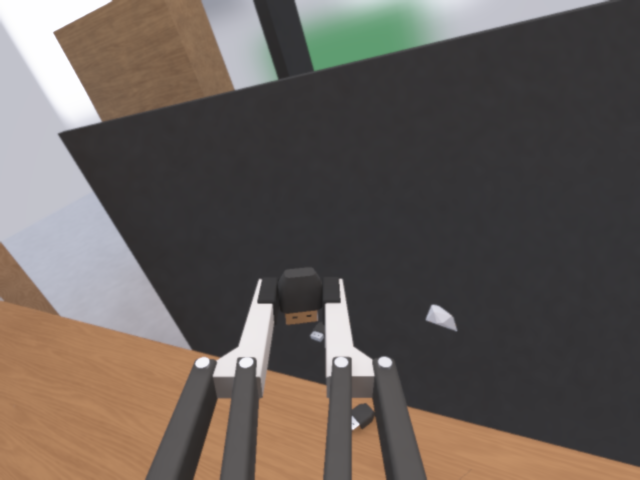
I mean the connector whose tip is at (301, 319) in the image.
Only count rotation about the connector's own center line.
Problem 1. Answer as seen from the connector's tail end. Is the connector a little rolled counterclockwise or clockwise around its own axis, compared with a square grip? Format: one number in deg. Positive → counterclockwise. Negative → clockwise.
9.6
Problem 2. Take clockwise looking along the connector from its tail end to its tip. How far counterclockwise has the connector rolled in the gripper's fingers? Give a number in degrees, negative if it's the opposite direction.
9.6
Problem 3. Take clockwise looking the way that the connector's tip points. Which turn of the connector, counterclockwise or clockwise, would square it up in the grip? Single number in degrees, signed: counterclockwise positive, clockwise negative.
-9.6
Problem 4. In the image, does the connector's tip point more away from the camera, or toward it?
away
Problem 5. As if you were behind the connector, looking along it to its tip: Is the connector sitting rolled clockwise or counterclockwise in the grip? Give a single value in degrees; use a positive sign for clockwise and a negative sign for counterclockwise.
-9.6
